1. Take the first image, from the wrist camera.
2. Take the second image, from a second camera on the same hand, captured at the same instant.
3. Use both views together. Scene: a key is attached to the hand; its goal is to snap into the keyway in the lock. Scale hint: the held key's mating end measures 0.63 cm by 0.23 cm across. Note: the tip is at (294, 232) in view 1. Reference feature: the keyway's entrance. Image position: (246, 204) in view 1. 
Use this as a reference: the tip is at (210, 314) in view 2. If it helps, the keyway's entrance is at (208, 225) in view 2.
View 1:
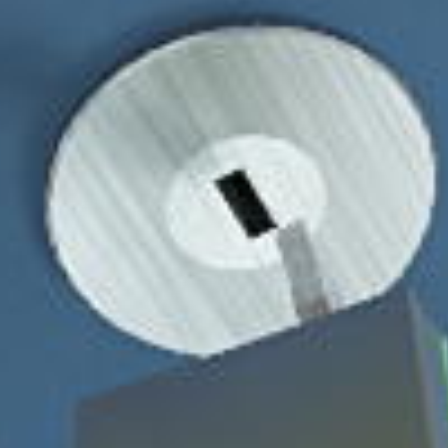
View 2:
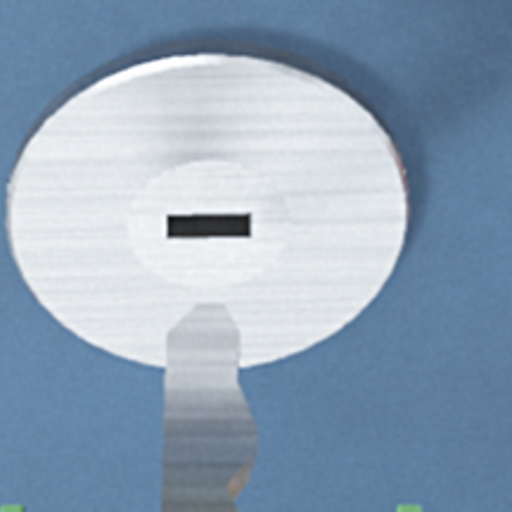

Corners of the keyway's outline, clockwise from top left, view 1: (212, 180), (241, 166), (278, 226), (250, 240)
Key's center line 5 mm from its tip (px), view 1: (308, 271)
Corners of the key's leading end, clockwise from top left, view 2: (197, 303), (224, 303), (223, 326), (198, 326)
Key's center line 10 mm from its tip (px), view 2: (210, 417)
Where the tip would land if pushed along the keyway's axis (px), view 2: (208, 255)
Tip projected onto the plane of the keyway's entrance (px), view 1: (279, 188)
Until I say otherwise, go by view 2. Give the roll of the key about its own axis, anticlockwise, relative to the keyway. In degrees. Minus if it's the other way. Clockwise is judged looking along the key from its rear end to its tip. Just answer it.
0
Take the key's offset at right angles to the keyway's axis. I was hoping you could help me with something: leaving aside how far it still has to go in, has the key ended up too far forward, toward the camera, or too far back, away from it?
back
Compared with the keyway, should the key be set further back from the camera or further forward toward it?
Further forward
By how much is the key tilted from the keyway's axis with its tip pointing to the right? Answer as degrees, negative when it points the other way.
2
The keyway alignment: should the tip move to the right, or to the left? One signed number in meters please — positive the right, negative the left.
0.0002
